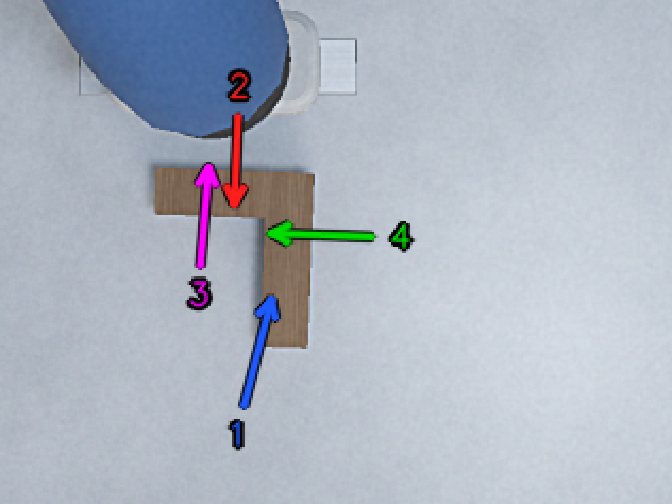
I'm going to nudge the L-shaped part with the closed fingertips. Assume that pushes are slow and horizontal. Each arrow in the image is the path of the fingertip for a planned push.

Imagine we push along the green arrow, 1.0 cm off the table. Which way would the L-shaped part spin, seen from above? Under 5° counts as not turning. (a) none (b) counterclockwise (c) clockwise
a
